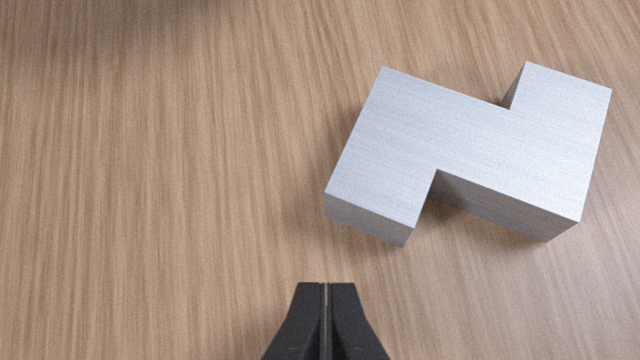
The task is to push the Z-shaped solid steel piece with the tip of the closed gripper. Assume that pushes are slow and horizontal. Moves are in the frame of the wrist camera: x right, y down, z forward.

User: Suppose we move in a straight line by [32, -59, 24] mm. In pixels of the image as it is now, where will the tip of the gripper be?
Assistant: [420, 121]

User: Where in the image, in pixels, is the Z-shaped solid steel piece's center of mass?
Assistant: [464, 154]

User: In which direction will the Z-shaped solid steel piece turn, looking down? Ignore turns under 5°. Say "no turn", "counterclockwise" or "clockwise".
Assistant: clockwise
